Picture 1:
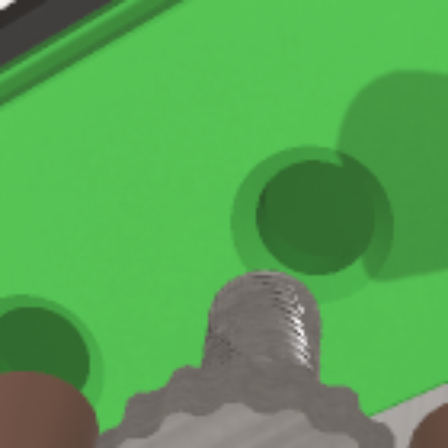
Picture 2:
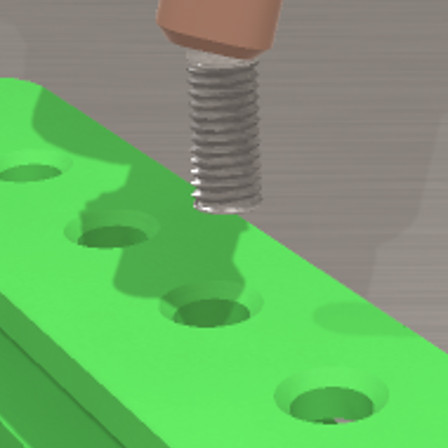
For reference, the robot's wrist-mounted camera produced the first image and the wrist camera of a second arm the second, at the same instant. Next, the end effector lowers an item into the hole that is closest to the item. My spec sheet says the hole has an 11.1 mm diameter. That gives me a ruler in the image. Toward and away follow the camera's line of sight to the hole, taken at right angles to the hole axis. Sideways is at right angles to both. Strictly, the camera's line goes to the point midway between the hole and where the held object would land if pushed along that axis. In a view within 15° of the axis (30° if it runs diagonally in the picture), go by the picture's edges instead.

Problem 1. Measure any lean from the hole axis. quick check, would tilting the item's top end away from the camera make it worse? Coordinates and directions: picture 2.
yes

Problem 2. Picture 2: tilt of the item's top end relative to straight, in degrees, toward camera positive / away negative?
-8.5°

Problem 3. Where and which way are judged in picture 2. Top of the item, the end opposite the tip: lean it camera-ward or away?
Camera-ward

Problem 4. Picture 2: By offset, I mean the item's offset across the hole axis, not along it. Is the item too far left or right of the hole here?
right

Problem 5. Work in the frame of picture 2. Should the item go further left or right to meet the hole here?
left

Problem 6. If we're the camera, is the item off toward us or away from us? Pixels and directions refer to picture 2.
toward us

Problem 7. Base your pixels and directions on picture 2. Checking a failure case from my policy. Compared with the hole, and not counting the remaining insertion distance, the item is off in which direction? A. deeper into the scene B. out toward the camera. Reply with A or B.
B
